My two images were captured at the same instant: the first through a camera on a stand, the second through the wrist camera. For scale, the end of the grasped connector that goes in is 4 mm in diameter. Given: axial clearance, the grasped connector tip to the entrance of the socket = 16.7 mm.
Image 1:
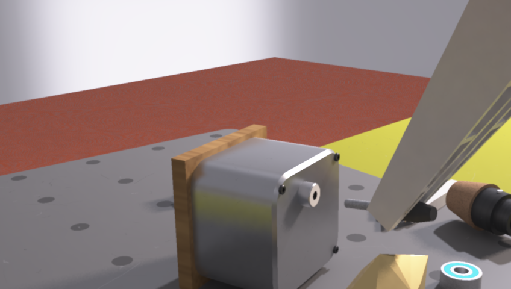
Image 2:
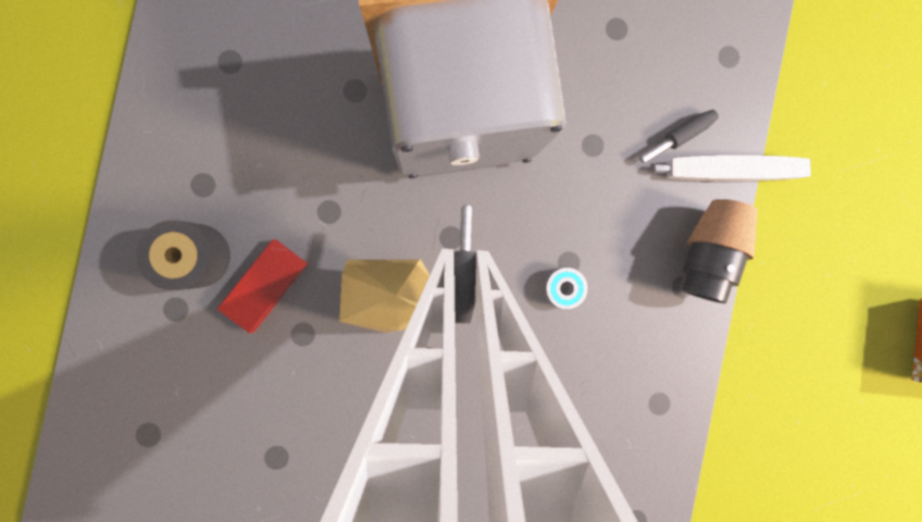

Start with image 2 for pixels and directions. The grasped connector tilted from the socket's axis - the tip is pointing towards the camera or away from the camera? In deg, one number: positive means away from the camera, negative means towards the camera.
10

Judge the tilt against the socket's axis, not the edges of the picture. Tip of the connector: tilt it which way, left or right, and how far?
10° to the left

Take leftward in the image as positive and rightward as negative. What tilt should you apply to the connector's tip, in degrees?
10°
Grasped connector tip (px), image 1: (345, 203)
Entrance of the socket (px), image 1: (314, 195)
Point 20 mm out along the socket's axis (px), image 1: (354, 203)
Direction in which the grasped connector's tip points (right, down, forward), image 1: [-0.70, -0.03, 0.71]
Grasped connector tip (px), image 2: (466, 205)
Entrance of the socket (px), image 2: (464, 161)
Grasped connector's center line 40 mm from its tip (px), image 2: (462, 312)
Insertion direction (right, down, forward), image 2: [-0.15, -0.99, -0.01]
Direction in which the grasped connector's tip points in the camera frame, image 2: [0.04, -0.99, 0.16]
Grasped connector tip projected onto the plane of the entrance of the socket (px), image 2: (460, 161)
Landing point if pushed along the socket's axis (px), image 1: (313, 196)
